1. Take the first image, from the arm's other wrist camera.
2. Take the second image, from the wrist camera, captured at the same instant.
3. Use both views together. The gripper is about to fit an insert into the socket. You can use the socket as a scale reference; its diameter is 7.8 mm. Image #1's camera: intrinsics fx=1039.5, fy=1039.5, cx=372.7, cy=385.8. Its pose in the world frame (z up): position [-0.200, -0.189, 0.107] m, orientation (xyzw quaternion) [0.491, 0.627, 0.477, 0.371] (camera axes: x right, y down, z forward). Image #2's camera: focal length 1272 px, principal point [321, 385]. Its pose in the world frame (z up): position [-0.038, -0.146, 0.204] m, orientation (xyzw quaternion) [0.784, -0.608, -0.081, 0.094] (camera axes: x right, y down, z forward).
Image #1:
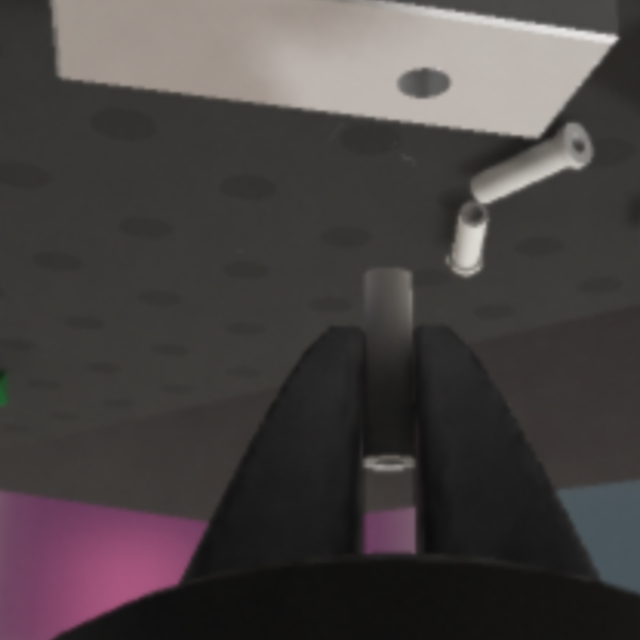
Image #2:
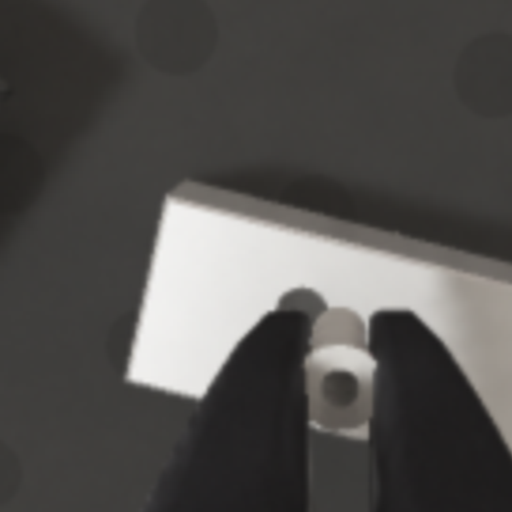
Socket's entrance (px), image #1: [423, 83]
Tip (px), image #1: [387, 276]
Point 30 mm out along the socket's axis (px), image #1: [427, 279]
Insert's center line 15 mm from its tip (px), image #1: [388, 380]
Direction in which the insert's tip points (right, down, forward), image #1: [0.00, -0.96, 0.27]
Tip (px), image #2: [339, 333]
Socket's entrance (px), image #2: [301, 314]
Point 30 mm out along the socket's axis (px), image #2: [295, 363]
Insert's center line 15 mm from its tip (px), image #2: [339, 362]
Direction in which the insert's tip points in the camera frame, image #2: [0.01, -0.25, 0.97]
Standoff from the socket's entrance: 28.2 mm
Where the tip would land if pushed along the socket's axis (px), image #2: [339, 291]
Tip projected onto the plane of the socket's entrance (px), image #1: [386, 95]
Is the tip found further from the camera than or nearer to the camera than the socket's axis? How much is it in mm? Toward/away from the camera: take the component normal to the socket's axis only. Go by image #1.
3.1 mm further
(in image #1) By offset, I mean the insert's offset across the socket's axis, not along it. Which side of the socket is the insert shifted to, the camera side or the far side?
The far side, 3.1 mm.
